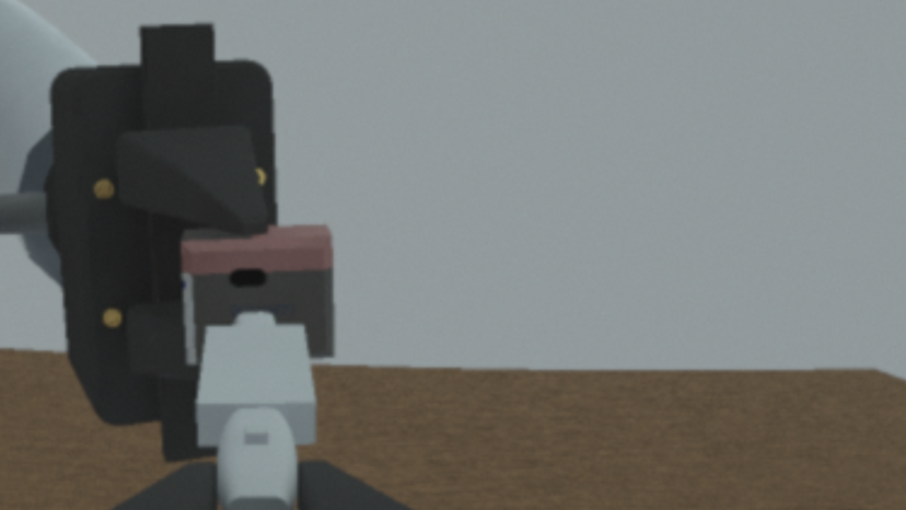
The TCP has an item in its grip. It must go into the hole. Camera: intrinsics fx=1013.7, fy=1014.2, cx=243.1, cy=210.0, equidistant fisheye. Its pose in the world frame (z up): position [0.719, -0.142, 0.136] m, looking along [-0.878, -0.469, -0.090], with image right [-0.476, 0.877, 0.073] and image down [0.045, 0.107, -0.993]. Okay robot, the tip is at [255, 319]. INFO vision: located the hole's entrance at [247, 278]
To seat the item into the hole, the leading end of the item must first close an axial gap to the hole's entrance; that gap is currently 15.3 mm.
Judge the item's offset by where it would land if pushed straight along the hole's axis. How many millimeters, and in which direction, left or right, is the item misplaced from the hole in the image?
1.3 mm, right

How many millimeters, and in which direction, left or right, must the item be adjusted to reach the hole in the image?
1.3 mm, left
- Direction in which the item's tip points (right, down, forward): [0.01, -0.20, 0.98]

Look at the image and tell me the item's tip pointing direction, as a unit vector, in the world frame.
[-0.87, -0.48, 0.11]
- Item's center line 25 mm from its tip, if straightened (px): [257, 358]

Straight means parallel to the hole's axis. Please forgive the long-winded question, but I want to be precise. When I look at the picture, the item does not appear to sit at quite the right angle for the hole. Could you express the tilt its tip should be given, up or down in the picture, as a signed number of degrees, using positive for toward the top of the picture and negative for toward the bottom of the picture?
-3°

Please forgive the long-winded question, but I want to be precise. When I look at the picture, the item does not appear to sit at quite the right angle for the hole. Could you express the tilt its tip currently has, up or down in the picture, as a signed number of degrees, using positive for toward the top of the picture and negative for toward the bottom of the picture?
+3°

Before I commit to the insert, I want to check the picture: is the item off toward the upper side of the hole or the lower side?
It's off toward the lower side in the picture.

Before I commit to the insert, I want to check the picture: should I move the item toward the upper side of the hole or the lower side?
Move it toward the upper side in the picture.
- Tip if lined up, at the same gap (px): [248, 295]
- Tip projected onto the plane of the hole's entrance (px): [254, 299]

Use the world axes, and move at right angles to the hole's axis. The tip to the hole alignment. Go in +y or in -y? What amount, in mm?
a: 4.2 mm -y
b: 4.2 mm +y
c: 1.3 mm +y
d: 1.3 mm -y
d

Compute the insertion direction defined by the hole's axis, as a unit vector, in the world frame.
[-0.87, -0.48, 0.06]
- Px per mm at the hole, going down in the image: 4.9

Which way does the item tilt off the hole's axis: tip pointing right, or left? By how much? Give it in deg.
Right, 1°
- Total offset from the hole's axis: 4.7 mm
